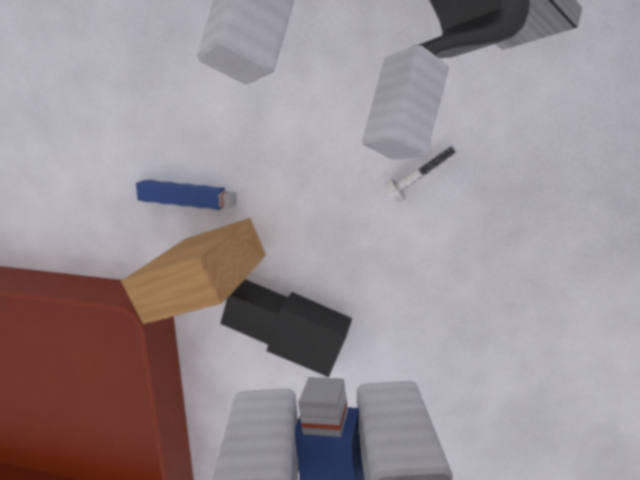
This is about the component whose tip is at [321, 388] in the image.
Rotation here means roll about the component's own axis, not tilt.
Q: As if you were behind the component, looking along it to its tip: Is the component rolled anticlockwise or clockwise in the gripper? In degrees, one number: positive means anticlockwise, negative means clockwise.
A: 14.7
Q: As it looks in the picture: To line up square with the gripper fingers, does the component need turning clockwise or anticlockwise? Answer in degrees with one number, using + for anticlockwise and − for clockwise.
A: 14.7
